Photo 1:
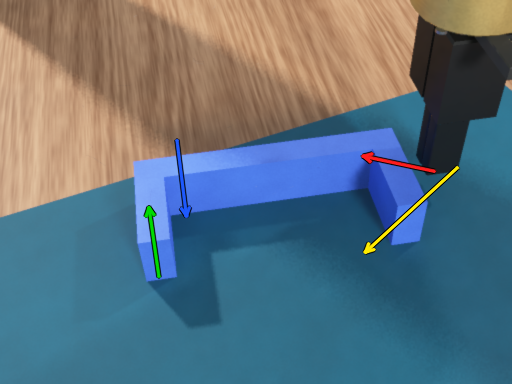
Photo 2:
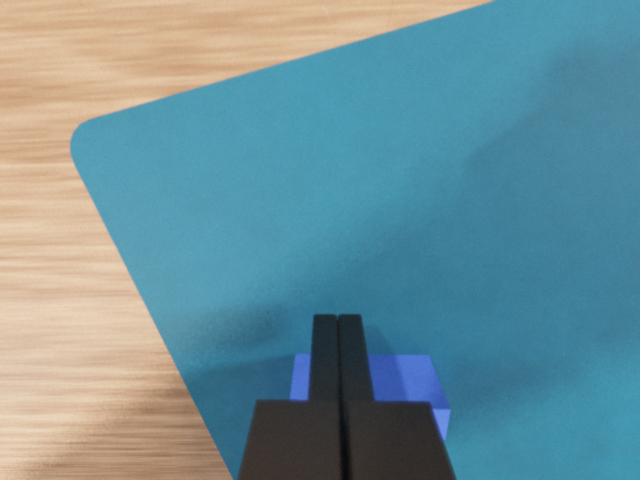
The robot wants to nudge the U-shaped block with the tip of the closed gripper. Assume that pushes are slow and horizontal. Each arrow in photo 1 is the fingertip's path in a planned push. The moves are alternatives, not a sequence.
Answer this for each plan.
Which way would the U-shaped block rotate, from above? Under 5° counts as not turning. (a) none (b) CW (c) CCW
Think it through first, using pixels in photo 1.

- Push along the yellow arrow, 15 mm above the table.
Center of mass: [271, 187]
Path: [457, 167] to [365, 252]
Looking along the push, its line passes 61 mm left of the center of mass.
Pushing on the left turns it clockwise.
Answer: b

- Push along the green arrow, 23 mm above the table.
Center of mass: [271, 187]
Path: [158, 276] to [148, 207]
Looking along the push, its line passes 62 mm left of the center of mass.
Pushing on the left turns it clockwise.
Answer: b
